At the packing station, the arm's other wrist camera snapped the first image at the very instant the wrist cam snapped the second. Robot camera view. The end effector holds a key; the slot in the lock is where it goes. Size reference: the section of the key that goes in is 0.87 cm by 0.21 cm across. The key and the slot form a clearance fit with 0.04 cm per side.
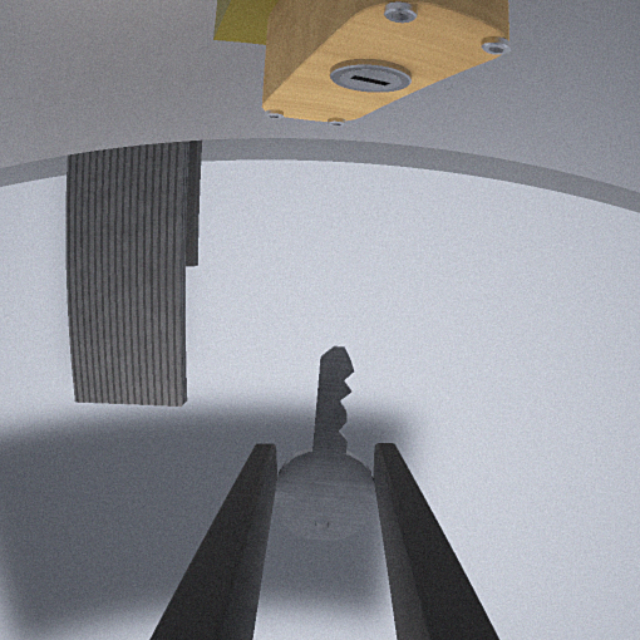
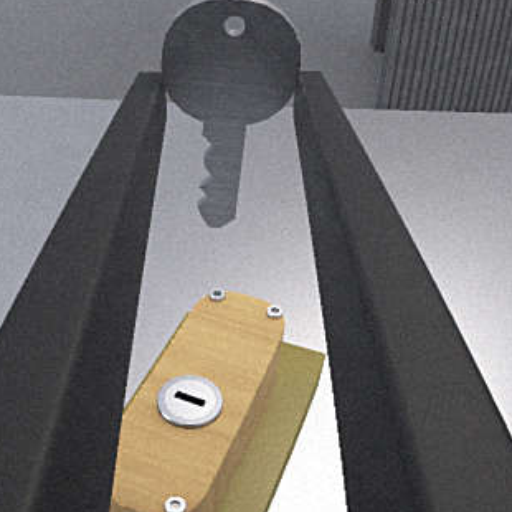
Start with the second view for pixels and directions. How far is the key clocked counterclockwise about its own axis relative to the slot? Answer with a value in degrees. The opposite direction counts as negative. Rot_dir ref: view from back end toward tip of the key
21

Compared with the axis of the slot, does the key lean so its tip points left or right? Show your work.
Tip at [214, 224]
50 mm back along its center line: [235, 13]
If it were straight, that would be at [226, 11]
The difference has a component of 8.8 px right
At about 5.31 px/mm, that's 8.8 / 5.31 = 1.7 mm
Its back end leans asin(1.7 / 50) = 2° that way, so its tip points left
Answer: Left
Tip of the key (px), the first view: [339, 346]
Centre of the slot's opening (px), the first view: [370, 80]
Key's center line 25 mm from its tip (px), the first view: [330, 442]
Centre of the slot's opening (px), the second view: [190, 399]
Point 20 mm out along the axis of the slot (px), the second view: [191, 355]
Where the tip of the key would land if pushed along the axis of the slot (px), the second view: [203, 404]
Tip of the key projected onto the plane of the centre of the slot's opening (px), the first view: [354, 76]

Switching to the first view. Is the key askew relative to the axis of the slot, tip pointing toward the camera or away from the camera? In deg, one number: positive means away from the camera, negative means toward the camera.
1

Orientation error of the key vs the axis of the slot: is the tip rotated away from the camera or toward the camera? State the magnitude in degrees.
Away, 1°

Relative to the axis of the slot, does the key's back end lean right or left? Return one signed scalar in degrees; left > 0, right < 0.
2

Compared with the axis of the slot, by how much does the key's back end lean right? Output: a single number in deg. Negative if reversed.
-2
